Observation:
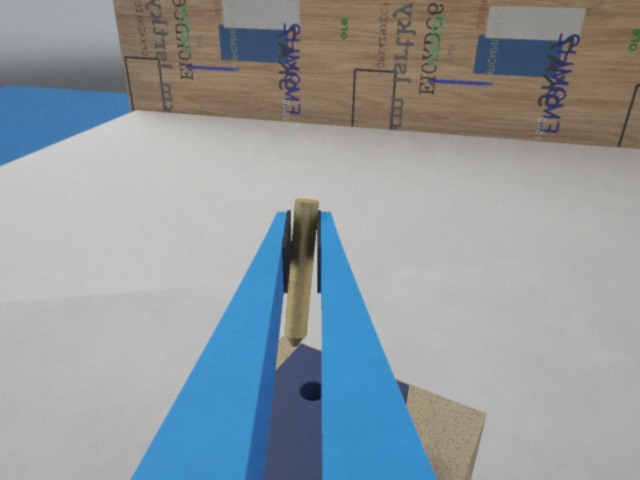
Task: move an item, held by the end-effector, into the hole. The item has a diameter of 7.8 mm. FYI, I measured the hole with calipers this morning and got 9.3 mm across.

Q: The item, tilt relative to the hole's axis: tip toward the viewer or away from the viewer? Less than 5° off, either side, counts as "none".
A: toward

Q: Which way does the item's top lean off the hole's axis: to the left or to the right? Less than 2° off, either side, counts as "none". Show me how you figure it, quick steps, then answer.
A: Tip at (294, 346)
50 mm back along its center line: (307, 202)
If it were straight, that would be at (293, 213)
The difference has a component of 13.7 px to the right
At about 3.24 px/mm, that's 13.7 / 3.24 = 4.2 mm
Its top leans asin(4.2 / 50) = 5° that way, so its tip points to the left
Answer: right
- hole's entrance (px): (312, 390)
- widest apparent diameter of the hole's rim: 25 px
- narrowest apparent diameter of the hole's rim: 18 px
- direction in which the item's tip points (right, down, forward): [-0.09, 0.97, 0.23]
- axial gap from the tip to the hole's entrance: 22.2 mm
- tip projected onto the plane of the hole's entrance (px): (295, 393)
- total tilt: 15°
